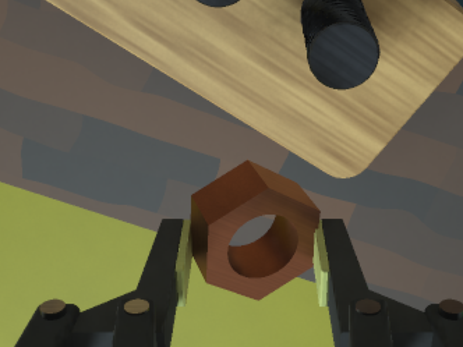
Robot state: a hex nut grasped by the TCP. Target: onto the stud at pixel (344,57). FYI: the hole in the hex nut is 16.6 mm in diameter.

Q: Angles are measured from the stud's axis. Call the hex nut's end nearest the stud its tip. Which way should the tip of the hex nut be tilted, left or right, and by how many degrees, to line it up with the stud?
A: Right, 20 degrees
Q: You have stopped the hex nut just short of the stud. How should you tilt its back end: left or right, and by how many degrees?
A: Left, 20°
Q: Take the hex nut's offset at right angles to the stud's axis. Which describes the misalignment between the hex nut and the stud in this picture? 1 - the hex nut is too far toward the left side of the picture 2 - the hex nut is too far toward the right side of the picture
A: 1
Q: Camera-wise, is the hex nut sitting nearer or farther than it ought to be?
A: farther
